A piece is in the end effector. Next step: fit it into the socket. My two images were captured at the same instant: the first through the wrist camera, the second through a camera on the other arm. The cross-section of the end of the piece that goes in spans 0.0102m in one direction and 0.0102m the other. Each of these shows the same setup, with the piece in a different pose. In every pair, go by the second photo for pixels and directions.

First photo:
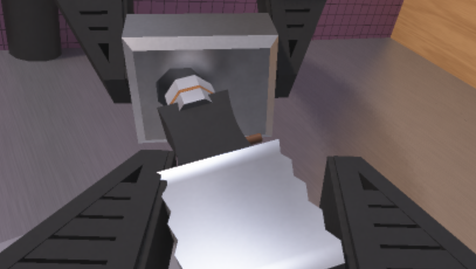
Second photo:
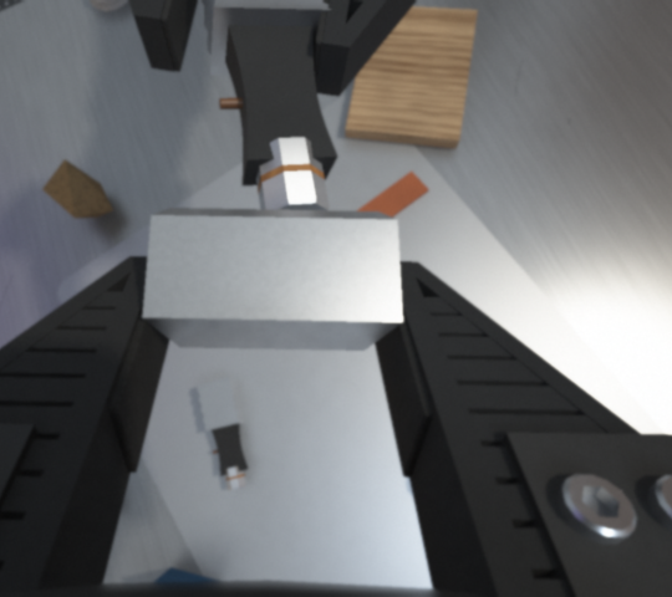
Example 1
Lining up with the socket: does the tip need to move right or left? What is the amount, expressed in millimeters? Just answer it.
right, 2 mm

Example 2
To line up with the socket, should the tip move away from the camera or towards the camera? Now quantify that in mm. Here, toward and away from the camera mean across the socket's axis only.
0 mm
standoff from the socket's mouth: 3 mm

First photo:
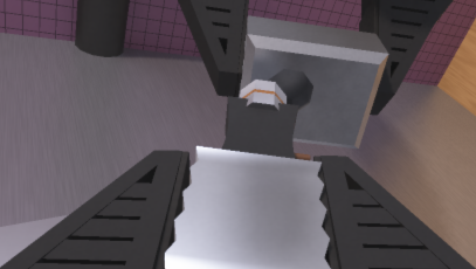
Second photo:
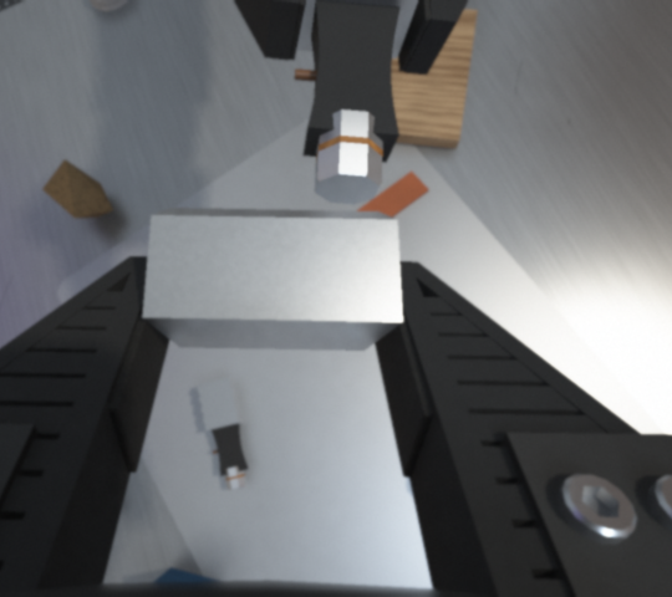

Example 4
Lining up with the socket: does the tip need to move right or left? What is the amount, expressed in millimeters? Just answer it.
left, 7 mm
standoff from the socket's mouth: 8 mm
